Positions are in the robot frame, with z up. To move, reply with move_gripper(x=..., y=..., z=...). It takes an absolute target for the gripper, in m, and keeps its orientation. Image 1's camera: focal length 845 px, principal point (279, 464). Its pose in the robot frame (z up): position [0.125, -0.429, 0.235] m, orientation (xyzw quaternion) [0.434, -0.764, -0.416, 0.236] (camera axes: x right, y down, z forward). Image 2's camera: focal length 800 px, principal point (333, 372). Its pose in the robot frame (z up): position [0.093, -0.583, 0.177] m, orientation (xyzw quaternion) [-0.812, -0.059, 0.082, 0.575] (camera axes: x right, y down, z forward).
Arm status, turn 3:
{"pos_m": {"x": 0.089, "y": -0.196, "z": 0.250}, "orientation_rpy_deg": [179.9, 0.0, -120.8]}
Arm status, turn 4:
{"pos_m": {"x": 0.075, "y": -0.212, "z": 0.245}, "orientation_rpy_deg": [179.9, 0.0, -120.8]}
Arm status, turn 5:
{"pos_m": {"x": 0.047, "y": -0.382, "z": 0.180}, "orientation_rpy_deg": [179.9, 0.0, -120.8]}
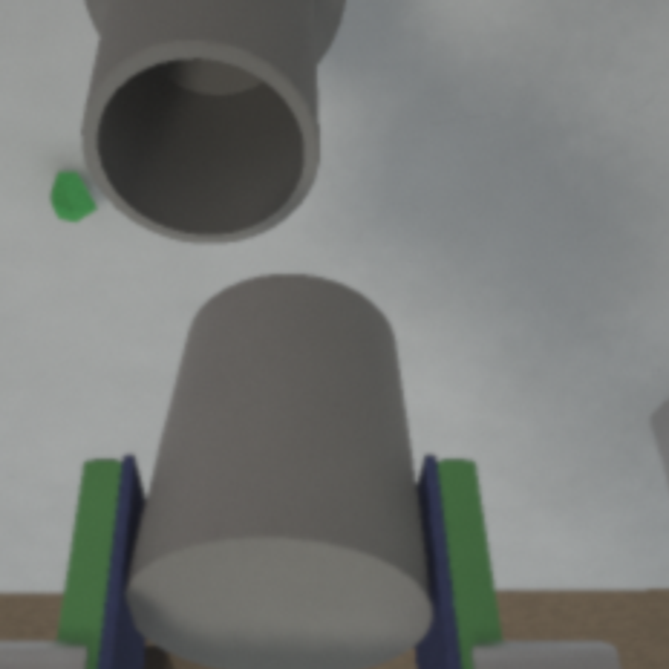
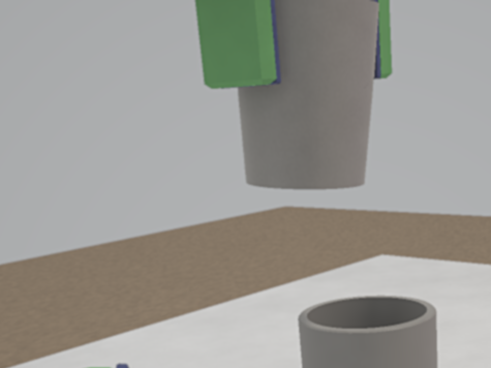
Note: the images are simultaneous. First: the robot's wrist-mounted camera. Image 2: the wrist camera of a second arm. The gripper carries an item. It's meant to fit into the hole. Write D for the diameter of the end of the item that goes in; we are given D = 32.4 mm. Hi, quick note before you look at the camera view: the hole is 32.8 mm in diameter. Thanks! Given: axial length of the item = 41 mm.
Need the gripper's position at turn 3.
{"x": 0.089, "y": -0.196, "z": 0.250}

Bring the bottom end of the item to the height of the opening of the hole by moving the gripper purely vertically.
move_gripper(x=0.047, y=-0.382, z=0.144)

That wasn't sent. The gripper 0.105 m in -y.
move_gripper(x=0.047, y=-0.487, z=0.180)
